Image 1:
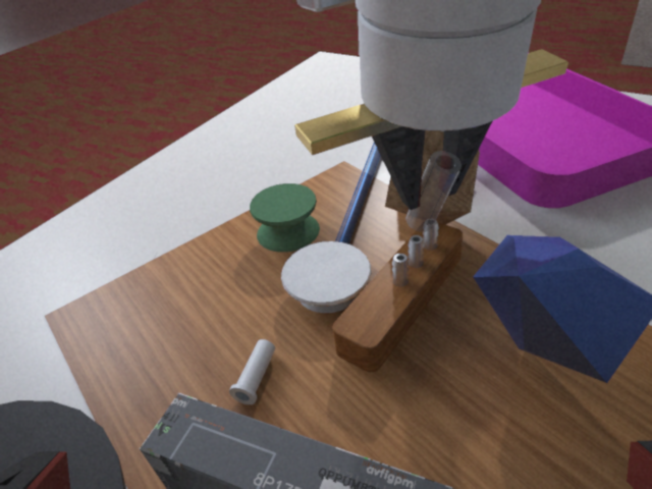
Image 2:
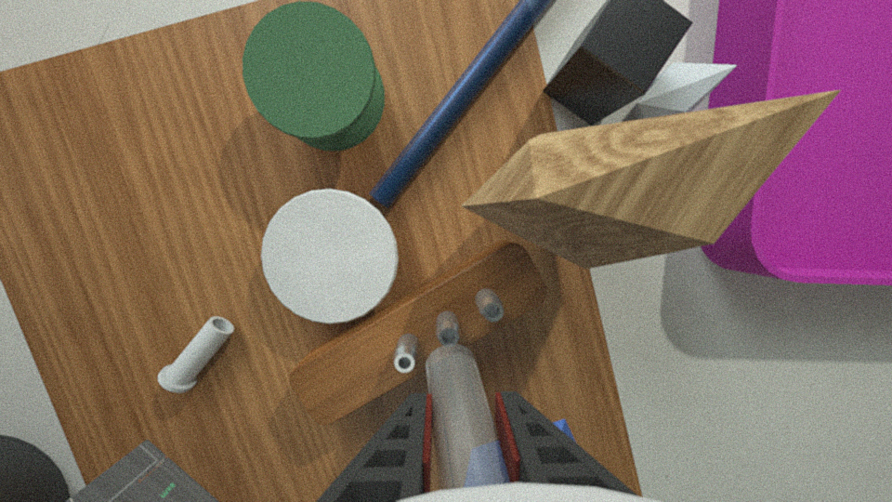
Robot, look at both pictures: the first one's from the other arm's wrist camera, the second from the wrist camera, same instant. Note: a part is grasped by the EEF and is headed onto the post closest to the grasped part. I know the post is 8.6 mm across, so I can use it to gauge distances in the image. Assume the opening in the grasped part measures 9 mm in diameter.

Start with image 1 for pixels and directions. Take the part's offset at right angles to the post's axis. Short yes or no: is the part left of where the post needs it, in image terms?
No

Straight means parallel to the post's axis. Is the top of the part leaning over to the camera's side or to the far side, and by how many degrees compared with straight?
To the camera's side, 12.0 degrees.

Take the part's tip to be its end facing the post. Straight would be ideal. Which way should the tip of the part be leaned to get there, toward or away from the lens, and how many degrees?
Toward the lens, 12.0°

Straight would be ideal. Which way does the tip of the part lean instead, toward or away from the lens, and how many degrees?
Away from the lens, 12.0°

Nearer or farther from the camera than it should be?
nearer

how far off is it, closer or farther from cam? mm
closer, 2.4 mm

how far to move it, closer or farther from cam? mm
farther, 2.4 mm

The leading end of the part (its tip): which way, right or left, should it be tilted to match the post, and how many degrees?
Right, 14.6°
